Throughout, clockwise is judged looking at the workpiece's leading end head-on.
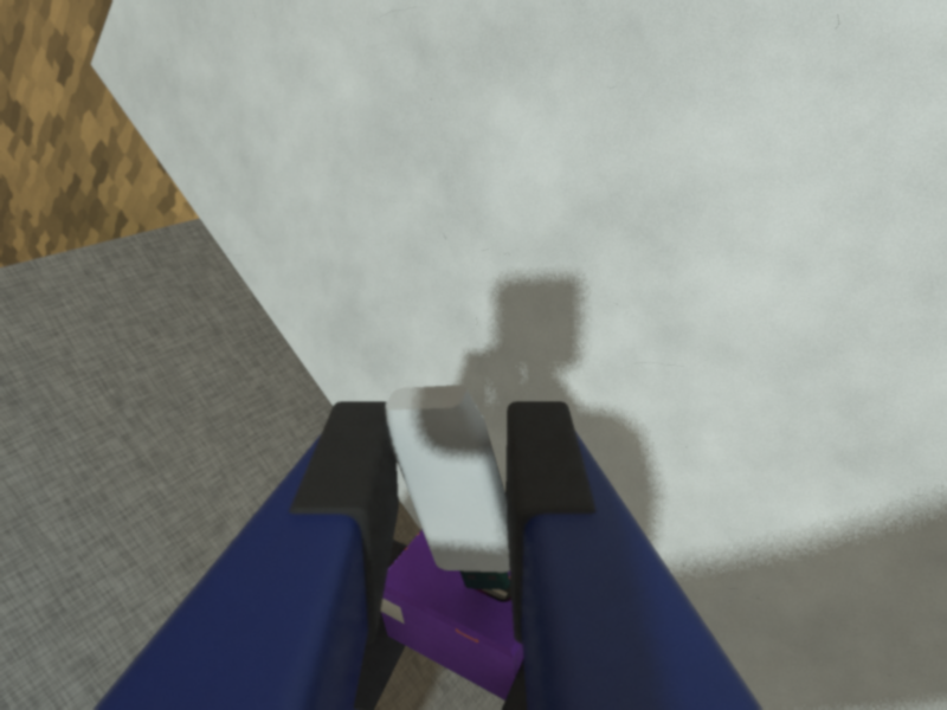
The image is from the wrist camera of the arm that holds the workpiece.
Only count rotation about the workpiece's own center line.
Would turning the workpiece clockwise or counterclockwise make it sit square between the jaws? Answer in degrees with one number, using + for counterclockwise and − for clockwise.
-13
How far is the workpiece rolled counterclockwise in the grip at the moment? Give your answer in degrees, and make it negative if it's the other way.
13
